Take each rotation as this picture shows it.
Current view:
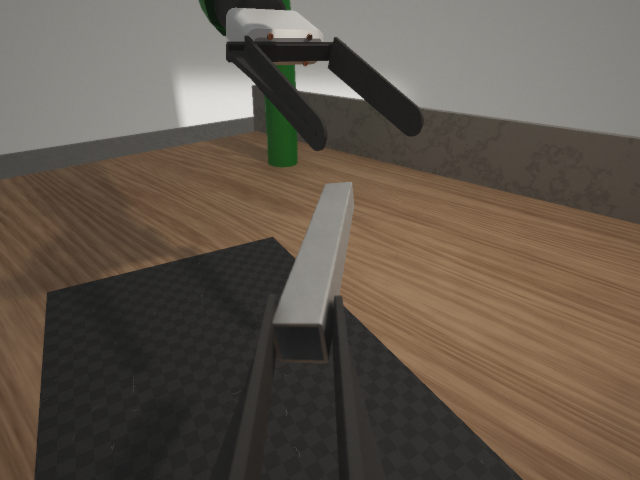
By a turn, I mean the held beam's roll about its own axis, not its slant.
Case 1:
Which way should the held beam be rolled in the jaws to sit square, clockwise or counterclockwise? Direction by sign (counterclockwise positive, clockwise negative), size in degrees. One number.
-9
